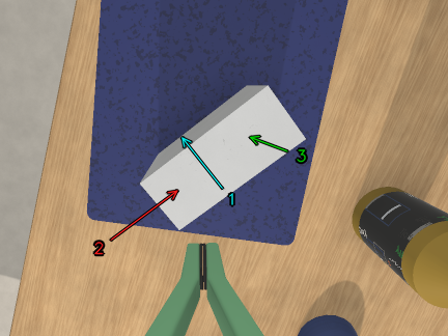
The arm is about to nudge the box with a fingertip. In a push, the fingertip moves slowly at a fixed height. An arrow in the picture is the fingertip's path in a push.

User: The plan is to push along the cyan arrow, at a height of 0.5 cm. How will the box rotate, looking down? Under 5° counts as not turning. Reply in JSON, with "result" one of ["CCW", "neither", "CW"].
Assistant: {"result": "CW"}
